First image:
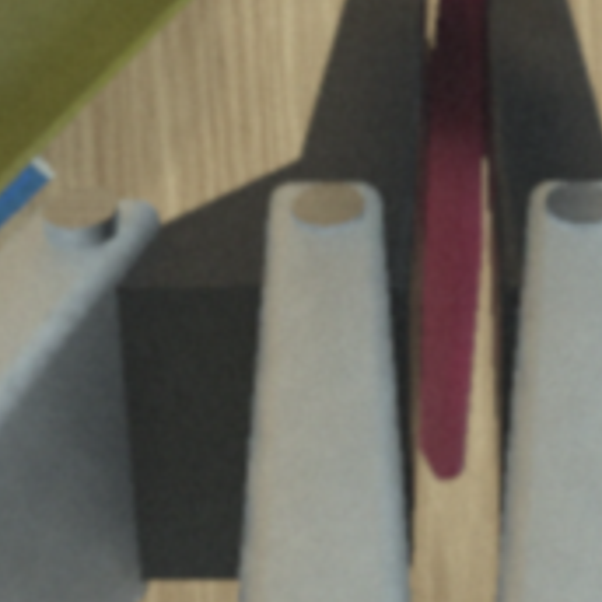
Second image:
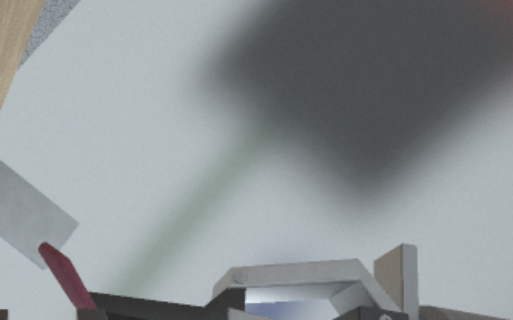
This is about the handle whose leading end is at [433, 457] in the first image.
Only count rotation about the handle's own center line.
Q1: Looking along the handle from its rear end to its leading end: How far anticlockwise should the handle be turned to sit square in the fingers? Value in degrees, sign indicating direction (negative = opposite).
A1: -30
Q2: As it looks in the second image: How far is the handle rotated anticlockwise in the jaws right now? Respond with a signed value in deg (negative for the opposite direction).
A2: -30
